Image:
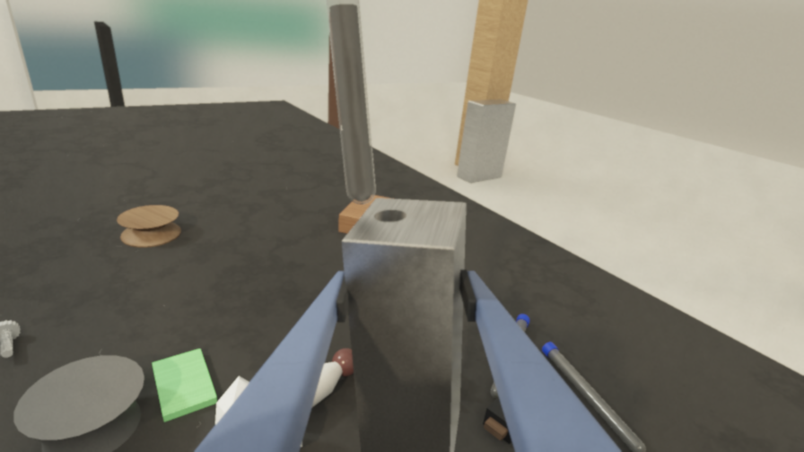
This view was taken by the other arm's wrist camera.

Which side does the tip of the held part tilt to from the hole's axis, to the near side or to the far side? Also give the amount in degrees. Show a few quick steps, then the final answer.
If it were straight, the held part would be seen about 69° from end-on
It's seen about 78° from end-on
Its tail end leans 78 - 69 = 9° to the far side, so its tip points to the near side
Final answer: near side, 9°

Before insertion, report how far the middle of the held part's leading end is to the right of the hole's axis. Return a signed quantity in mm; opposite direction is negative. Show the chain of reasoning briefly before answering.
Tip at [362, 203], hole at [390, 215]
Gap along the axis ≈ 2.9 mm
Pushed straight in, it lands at [363, 213]
Its miss has a component of 27.1 px left
Scale that way ≈ 3.48 px/mm
Offset = 27.1 / 3.48 = 7.8 mm
Final answer: -7.8

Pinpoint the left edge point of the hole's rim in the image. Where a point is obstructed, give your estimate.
[374, 216]

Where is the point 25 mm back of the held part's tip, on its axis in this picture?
[353, 114]

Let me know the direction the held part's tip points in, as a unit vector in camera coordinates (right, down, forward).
[0.07, 0.96, 0.27]

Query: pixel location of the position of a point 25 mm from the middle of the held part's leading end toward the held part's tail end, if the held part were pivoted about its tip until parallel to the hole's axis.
[356, 115]

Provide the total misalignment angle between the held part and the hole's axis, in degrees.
8°
